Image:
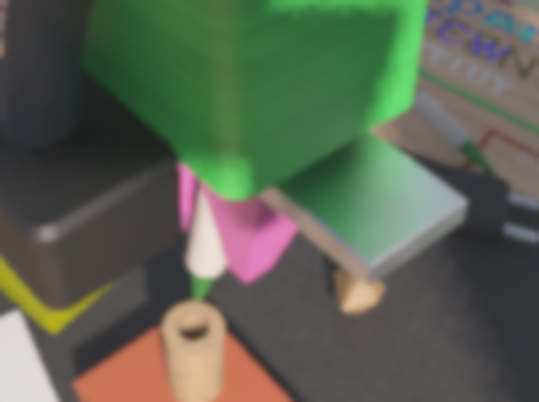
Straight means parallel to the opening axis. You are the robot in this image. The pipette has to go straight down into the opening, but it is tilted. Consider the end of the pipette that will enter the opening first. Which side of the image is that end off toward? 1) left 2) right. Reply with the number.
1
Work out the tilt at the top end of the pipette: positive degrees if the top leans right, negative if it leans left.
+6°
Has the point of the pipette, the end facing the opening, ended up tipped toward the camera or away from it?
Away from it
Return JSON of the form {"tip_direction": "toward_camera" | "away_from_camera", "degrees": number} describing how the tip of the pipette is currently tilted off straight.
{"tip_direction": "away_from_camera", "degrees": 10}
